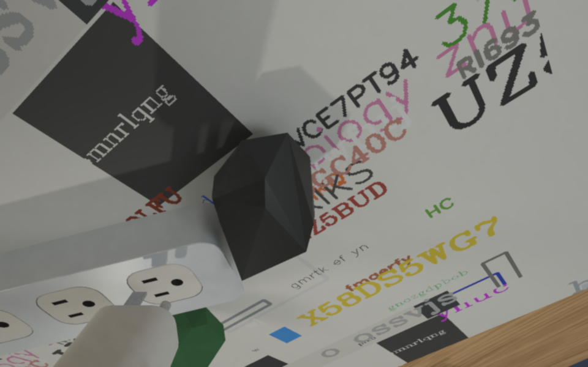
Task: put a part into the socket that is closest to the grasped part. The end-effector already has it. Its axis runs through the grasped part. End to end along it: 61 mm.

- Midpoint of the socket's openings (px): [165, 285]
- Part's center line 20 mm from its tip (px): [135, 335]
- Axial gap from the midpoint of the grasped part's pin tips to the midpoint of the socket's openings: 12.6 mm
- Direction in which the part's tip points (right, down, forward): [0.00, -0.32, 0.95]
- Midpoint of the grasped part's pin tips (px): [153, 304]
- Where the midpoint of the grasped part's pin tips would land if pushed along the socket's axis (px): [158, 281]
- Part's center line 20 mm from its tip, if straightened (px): [145, 347]

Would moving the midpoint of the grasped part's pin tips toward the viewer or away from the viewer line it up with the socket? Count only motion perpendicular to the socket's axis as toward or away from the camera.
Away

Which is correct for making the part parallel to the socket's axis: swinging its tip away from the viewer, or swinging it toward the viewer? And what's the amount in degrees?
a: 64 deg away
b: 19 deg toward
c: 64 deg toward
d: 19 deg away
b

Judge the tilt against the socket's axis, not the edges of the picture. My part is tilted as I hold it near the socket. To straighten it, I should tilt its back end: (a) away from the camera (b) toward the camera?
a

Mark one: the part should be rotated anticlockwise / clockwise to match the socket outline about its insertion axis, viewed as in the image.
anticlockwise

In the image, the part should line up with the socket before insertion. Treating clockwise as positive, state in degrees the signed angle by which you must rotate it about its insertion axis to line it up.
-14°
